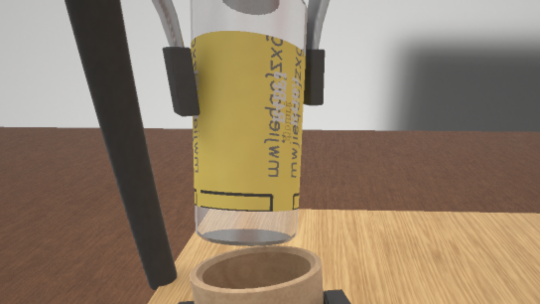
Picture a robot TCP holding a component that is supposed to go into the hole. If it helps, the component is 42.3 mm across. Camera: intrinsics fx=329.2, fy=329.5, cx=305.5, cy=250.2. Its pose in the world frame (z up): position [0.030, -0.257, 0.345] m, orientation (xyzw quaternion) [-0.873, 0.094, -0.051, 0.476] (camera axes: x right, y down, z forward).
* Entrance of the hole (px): x=257, y=264
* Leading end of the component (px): x=247, y=236
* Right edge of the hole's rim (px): x=309, y=258
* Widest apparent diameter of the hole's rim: 110 px
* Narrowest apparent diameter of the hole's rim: 37 px
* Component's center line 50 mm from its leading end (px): x=249, y=111
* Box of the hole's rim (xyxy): [201, 248, 310, 286]
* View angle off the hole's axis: 71°
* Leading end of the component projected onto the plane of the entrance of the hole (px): x=250, y=260
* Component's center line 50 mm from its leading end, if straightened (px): x=233, y=109

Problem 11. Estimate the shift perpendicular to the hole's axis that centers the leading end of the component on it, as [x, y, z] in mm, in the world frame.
[2.4, -6.4, 1.7]

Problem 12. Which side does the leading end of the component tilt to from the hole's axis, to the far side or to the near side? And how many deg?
Near side, 3°

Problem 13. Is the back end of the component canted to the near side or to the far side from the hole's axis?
Far side

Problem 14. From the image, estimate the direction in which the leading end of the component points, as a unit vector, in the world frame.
[-0.12, -0.32, -0.94]

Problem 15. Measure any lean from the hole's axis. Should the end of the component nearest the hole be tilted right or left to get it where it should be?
right

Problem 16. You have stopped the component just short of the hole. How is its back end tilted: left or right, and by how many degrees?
Right, 7°

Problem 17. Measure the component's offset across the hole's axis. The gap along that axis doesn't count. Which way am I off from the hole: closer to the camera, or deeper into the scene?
Deeper into the scene.

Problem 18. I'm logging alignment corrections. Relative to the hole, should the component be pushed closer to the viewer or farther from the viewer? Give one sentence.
It should be pushed closer to the viewer.

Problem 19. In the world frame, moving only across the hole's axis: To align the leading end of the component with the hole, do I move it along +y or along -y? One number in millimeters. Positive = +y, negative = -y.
-6.4

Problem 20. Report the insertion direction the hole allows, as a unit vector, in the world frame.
[0.00, -0.26, -0.96]
